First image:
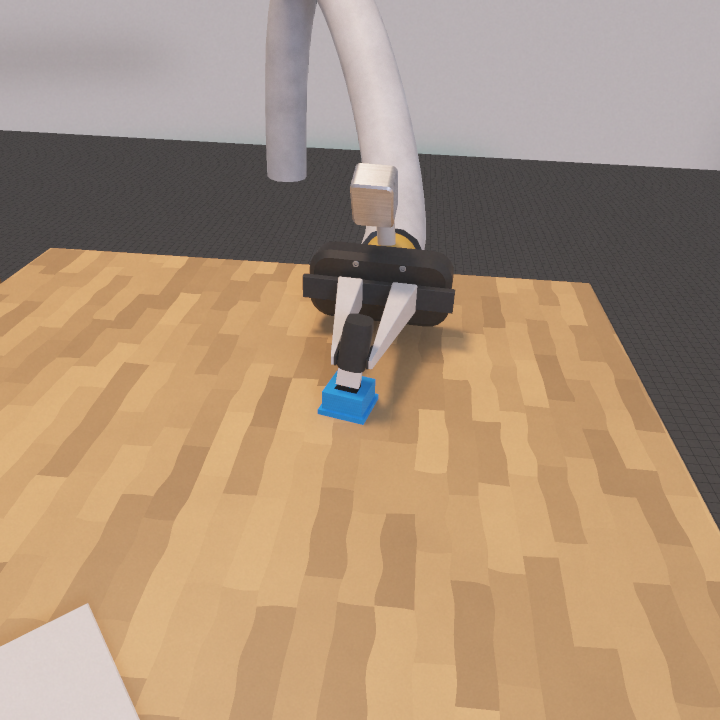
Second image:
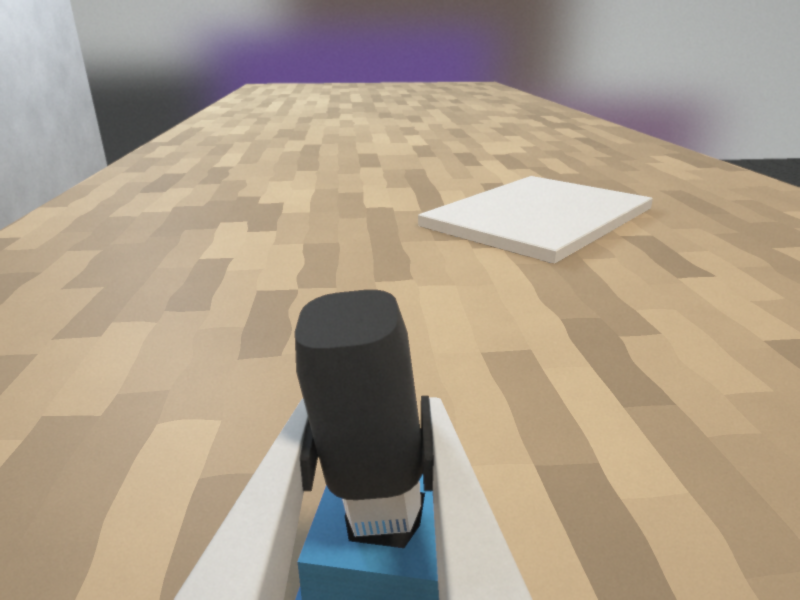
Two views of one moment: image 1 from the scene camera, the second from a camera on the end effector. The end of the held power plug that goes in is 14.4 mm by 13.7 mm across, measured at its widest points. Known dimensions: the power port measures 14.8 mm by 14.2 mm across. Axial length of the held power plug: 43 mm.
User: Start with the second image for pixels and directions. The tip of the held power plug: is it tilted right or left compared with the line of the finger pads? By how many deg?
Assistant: 7° right
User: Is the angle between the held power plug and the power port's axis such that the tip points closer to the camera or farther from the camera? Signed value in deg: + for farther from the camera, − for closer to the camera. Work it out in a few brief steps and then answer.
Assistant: If it were straight, the held power plug would be seen about 44° from end-on
It's seen about 40° from end-on
Its top leans 44 - 40 = 4° closer to the camera, so its tip points farther from the camera
=> 4
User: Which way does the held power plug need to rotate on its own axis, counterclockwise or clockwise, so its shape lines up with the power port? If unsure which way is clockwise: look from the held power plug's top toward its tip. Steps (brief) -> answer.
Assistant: Across its tip, its midline runs from (346, 507) to (420, 500)
Matched to the power port, that would run from (347, 502) to (420, 505)
So it's rolled about 9° counterclockwise
=> clockwise
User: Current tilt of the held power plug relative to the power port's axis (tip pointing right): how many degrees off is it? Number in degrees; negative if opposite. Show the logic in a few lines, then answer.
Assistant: Tip at (383, 503)
30 mm back along its center line: (359, 381)
If it were straight, that would be at (380, 371)
The difference has a component of 21.3 px left
At about 6.0 px/mm, that's 21.3 / 6.0 = 3.6 mm
Its top leans asin(3.6 / 30) = 7° that way, so its tip points right
=> 7
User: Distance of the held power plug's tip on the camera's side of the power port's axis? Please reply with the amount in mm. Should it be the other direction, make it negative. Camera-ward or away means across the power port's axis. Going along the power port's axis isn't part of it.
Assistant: 0.0
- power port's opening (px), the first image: (349, 385)
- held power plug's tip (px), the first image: (349, 381)
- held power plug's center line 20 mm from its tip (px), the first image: (353, 353)
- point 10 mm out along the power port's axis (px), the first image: (349, 371)
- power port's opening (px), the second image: (383, 515)
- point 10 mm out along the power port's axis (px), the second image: (382, 475)
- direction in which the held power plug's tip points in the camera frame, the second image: [0.12, 0.86, 0.51]
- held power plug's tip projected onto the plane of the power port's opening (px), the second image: (383, 514)
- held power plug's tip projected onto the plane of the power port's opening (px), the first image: (349, 385)
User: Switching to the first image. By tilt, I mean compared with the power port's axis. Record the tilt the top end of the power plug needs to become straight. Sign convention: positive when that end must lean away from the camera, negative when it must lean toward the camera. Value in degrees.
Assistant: -3°
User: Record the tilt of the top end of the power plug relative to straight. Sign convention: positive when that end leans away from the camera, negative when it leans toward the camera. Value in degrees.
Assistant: 3°
